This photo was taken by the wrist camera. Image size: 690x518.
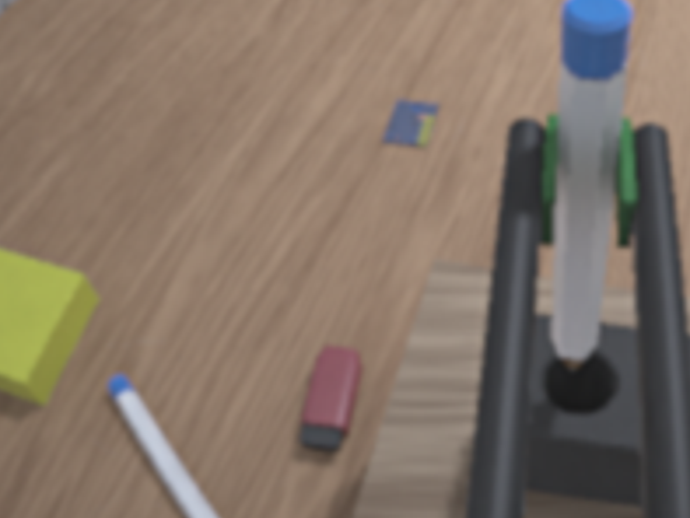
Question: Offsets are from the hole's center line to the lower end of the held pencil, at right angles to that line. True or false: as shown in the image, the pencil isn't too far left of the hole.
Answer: False
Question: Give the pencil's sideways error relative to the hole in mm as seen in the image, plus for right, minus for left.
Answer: -2.0 mm
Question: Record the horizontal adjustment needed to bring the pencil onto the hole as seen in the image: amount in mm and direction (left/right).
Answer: 2.0 mm right
